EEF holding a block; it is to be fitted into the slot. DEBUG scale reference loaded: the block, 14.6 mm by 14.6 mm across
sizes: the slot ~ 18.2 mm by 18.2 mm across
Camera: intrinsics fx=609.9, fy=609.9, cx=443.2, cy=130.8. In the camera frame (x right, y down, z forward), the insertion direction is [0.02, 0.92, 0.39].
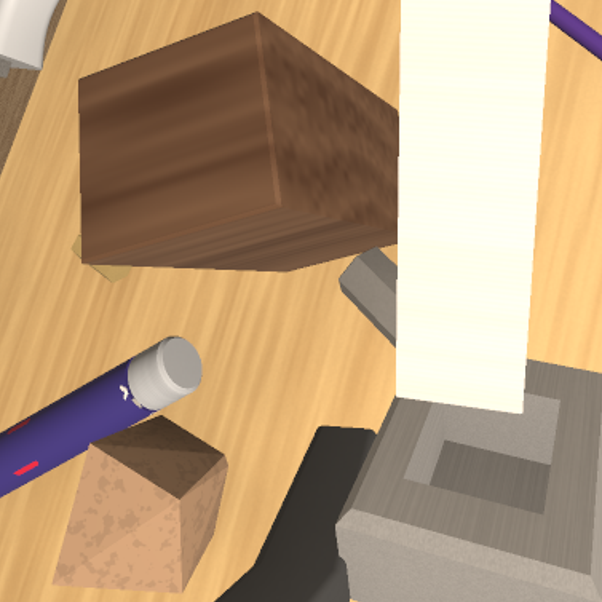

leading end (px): [466, 369]
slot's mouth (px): [487, 436]
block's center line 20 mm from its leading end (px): [472, 219]
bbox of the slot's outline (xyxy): [403, 375, 560, 515]
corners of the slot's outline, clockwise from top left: [442, 375], [560, 400], [543, 515], [403, 478]
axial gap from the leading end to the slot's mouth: 15.2 mm
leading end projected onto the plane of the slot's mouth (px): [466, 455]
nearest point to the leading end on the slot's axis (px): [488, 351]

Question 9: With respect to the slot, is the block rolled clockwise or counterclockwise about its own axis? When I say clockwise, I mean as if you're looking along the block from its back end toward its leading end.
counterclockwise

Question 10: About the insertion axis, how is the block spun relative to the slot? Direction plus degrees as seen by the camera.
CCW 7°

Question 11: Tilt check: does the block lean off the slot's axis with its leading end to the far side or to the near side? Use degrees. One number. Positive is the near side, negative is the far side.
+10

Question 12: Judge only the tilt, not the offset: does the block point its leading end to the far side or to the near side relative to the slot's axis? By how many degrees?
near side, 10°

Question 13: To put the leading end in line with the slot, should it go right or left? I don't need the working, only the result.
right

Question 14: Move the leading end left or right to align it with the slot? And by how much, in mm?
right, 2.7 mm

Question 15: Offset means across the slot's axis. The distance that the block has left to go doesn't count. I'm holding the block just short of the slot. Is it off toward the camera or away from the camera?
It's off toward the camera.

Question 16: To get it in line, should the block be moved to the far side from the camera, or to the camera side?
To the far side from the camera, 3.1 mm.

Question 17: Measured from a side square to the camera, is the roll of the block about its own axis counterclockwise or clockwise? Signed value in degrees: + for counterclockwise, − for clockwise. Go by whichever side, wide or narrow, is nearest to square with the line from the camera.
-6
